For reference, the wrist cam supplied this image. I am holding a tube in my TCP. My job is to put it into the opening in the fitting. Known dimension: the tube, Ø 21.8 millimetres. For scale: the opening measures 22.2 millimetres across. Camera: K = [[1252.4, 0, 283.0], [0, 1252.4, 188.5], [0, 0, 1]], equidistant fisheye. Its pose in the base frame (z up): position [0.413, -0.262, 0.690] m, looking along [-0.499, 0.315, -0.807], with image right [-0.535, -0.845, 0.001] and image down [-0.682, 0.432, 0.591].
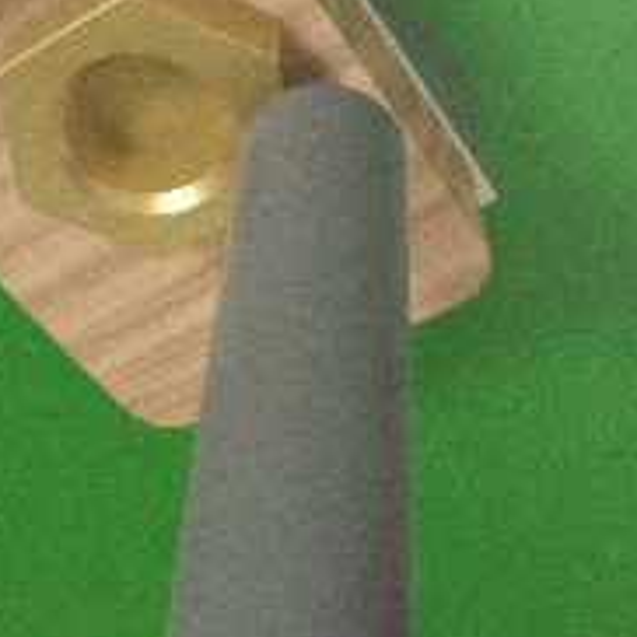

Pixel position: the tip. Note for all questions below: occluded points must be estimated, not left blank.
(323, 154)
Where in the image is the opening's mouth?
(143, 136)
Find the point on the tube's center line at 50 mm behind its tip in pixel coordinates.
(304, 436)
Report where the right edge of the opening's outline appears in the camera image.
(225, 141)
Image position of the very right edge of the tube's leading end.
(405, 161)
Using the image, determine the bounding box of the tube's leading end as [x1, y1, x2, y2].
[241, 84, 405, 218]
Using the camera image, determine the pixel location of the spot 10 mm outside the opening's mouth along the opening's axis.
(136, 180)
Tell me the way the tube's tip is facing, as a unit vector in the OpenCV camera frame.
[0.06, -0.59, 0.80]
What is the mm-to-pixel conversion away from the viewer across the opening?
6.2
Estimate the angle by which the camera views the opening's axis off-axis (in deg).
34.3 degrees
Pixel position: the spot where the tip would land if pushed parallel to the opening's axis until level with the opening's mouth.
(322, 143)
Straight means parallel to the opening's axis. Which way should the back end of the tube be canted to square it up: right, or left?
It should be canted right.
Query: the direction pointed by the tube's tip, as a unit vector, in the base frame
[-0.03, -0.05, -1.00]
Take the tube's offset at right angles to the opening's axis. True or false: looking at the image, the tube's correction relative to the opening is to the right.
False
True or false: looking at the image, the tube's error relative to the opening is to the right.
True
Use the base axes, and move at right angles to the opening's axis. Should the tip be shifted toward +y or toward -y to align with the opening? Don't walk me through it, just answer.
+y
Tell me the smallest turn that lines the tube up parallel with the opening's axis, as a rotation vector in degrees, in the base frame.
[3, -2, 0]
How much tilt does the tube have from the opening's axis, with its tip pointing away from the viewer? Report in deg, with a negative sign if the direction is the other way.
-0.4
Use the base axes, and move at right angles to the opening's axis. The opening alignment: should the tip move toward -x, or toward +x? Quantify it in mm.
+x, 13.7 mm
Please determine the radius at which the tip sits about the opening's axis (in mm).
24.0 mm
